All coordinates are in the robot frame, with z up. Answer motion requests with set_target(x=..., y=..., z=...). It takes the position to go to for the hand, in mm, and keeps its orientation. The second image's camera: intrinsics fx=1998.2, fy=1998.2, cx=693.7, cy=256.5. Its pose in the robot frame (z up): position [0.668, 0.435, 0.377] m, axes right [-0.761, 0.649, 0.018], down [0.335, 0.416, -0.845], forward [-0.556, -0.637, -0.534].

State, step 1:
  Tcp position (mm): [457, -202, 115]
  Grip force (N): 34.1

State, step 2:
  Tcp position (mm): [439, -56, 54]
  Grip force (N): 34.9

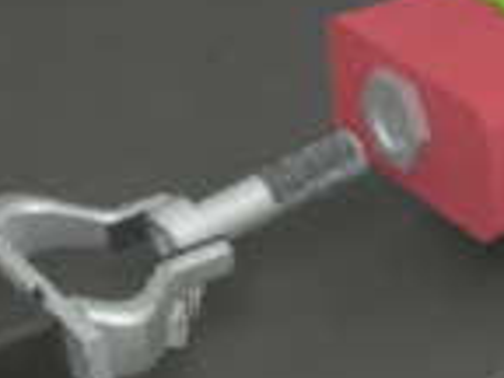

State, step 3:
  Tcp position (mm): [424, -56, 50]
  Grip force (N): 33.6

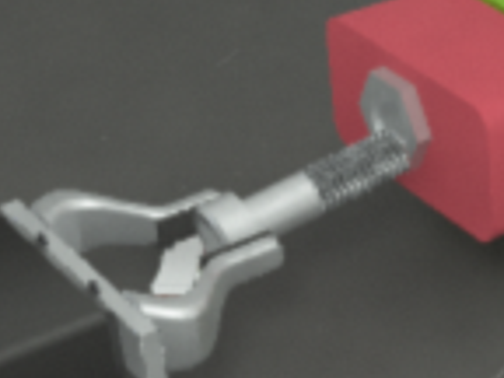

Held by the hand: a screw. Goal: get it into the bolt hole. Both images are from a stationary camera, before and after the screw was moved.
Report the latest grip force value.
33.6 N
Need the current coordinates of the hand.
[424, -56, 50]
